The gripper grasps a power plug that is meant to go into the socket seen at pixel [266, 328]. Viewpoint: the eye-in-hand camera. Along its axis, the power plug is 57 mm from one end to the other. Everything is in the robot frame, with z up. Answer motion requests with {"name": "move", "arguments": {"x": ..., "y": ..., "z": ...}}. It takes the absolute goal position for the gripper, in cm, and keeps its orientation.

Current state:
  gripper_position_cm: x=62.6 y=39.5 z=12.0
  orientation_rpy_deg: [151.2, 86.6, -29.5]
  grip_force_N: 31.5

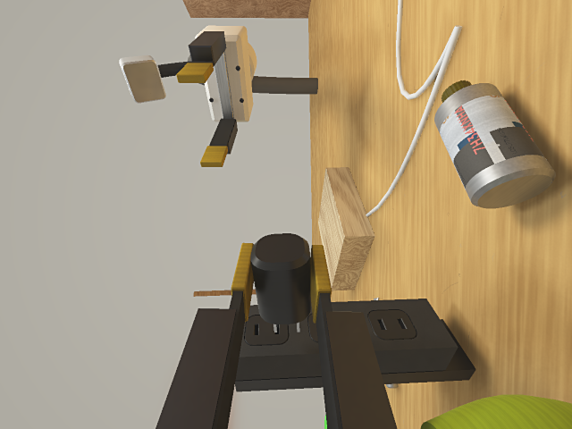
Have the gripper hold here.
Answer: {"name": "move", "arguments": {"x": 62.6, "y": 39.5, "z": 12.0}}
